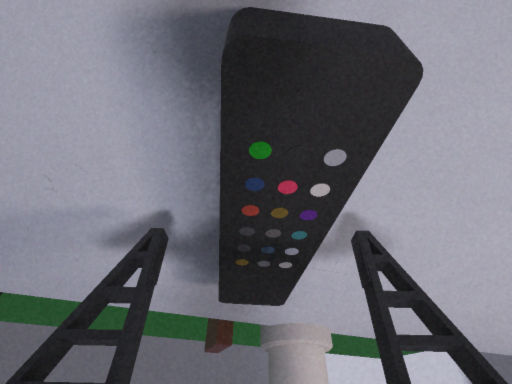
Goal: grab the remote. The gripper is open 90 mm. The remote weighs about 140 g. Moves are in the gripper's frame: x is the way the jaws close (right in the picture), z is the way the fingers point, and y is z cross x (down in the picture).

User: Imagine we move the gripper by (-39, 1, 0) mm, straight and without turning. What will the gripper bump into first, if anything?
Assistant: The remote

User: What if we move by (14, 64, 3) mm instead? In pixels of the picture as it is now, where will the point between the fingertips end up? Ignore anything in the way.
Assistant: (279, 279)

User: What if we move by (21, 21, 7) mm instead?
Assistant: (296, 244)
